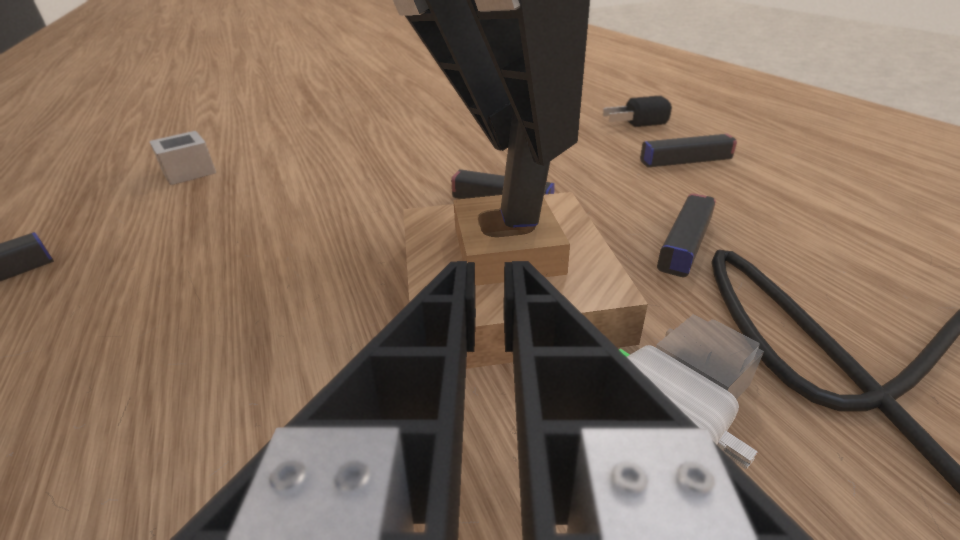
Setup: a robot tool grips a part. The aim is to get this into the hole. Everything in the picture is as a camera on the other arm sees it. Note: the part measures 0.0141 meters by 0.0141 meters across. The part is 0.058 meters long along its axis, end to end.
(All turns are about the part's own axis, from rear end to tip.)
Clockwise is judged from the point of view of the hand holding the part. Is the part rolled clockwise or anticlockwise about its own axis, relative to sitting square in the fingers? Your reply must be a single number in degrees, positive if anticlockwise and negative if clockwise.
-21

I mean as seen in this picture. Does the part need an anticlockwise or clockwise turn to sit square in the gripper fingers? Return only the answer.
Anticlockwise

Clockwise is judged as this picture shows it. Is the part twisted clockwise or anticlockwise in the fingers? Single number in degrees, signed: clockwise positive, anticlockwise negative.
+21

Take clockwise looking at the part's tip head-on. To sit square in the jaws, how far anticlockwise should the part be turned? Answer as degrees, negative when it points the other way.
-21
